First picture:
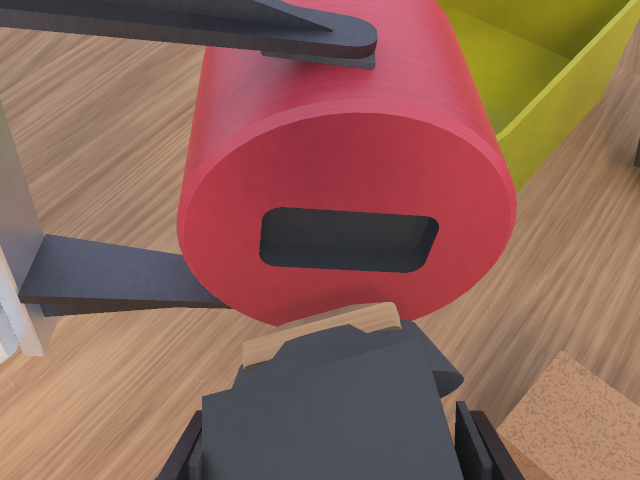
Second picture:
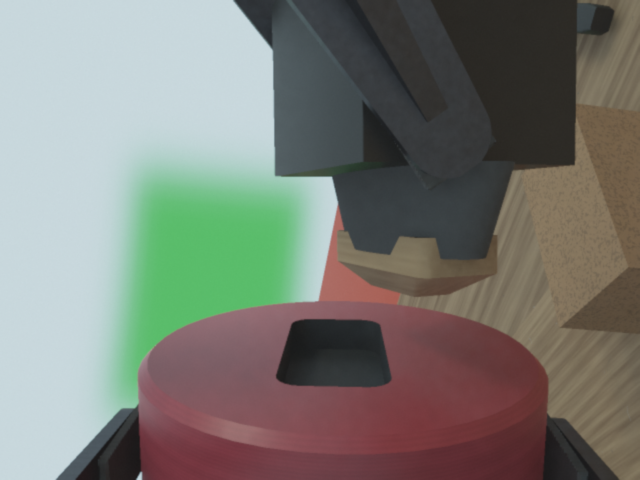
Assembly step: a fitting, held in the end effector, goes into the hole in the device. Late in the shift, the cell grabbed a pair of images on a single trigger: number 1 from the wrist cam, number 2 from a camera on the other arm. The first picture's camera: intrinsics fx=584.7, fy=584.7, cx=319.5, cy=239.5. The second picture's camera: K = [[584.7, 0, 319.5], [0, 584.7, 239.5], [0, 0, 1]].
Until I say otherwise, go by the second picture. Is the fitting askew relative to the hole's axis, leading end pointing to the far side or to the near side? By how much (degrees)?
5 degrees to the near side
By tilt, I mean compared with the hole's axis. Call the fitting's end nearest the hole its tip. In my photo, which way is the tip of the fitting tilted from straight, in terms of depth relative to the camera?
Toward the camera
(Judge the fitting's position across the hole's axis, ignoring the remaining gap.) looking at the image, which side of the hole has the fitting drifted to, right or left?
right
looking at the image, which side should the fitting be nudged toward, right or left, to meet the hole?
left
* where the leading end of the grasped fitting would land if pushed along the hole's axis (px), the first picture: (319, 278)
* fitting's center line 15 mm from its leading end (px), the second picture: (407, 199)
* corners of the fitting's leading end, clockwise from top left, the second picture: (369, 284), (402, 282), (452, 294), (414, 297)
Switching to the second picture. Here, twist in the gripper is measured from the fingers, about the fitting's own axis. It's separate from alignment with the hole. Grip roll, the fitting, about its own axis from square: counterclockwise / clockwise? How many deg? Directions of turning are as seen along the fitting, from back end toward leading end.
15 degrees counterclockwise
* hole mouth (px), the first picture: (347, 242)
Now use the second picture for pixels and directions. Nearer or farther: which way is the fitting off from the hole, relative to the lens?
Nearer
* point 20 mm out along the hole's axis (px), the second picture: (335, 236)
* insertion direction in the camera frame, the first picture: [-0.04, -0.74, 0.67]
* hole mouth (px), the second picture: (334, 347)
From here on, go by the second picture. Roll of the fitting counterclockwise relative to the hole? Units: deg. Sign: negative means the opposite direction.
+24
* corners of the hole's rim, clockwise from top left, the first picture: (263, 205), (444, 217), (420, 273), (258, 265)
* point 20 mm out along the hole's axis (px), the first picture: (355, 323)
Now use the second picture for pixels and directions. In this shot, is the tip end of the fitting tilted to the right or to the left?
It's tilted to the right.
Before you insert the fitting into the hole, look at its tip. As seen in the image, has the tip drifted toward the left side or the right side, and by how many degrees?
The right side, 2 degrees
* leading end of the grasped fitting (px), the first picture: (322, 322)
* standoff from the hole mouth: 0.012 m
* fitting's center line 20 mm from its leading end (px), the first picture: (336, 412)
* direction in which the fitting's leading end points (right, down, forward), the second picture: [0.01, 1.00, 0.06]
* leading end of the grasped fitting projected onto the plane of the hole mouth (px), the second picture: (406, 356)
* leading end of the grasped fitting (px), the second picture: (408, 289)
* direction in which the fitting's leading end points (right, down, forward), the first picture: [-0.13, -0.73, 0.67]
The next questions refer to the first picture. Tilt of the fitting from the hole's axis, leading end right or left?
left
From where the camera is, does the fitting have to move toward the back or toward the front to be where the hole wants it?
front
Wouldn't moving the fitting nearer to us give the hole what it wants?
Yes
